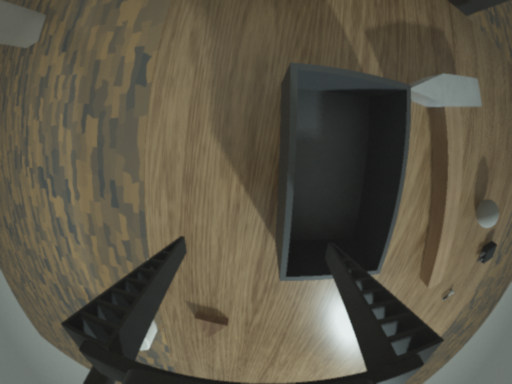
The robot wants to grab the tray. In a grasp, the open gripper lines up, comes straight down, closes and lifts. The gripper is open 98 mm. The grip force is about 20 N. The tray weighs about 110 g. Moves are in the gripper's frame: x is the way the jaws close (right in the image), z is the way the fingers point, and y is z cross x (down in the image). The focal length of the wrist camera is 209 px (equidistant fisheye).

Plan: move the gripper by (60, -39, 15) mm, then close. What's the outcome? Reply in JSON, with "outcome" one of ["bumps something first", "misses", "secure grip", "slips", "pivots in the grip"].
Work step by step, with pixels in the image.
Open fingertips: (275, 187) and (397, 193)
Their height above the table: 38 mm
Way in: clear.
The fingers overlap it by 19 mm from their tips.
Width at the pads: 82 mm
Once gripped, the pads press on it head-on.
Weight: about 110 g
Center of mass: (334, 175), 10 mm horizontally from the middle of where it's gripped
The pads can hold that.
Answer: {"outcome": "secure grip"}

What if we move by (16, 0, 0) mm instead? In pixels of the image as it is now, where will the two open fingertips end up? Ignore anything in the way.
(207, 246) and (347, 249)

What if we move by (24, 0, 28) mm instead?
(225, 228) and (343, 231)

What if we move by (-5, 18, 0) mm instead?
(182, 264) and (315, 271)
